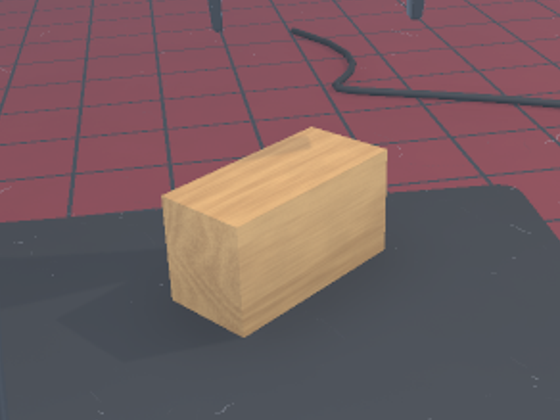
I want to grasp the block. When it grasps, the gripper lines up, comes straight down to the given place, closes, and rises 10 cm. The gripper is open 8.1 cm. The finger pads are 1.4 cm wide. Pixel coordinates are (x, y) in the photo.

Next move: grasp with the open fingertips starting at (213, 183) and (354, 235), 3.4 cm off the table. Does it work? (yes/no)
yes
